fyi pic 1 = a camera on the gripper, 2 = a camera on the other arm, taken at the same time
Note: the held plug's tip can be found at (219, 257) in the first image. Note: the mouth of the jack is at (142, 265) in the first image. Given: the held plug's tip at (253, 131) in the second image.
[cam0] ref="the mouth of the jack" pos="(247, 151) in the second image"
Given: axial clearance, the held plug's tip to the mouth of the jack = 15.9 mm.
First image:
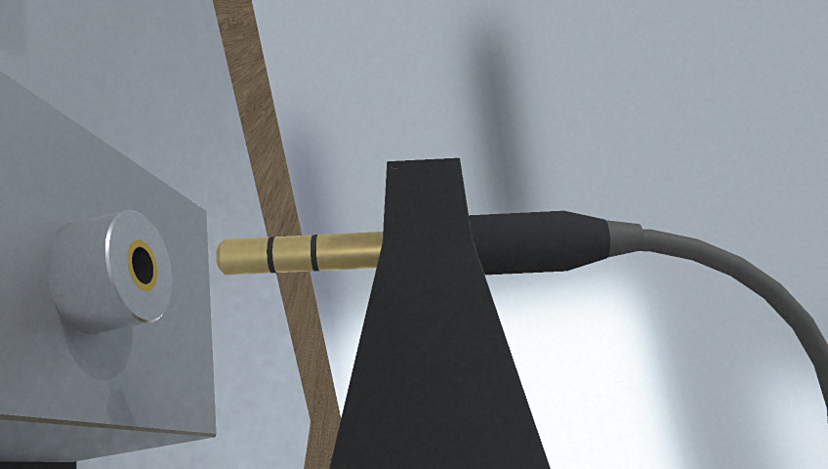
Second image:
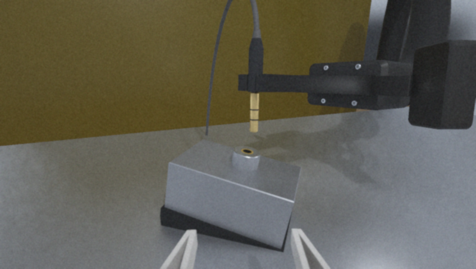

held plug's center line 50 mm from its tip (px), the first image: (504, 243)
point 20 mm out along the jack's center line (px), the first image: (244, 243)
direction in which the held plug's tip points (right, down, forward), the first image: [-1.00, 0.05, 0.01]
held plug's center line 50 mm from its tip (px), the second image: (255, 64)
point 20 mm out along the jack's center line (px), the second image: (252, 127)
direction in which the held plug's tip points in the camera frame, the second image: [-0.02, 0.98, 0.19]
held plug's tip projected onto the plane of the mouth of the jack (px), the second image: (249, 150)
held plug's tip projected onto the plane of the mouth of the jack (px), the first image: (138, 275)
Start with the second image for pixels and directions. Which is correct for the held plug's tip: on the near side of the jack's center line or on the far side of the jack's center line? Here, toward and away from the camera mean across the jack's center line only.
far side
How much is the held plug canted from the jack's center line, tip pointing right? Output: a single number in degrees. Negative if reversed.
9
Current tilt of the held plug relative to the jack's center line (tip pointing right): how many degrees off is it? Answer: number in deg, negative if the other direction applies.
9
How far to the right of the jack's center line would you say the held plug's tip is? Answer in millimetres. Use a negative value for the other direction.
2
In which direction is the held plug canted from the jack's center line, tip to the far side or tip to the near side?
near side
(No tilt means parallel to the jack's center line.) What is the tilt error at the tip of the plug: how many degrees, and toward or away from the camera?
8° toward the camera
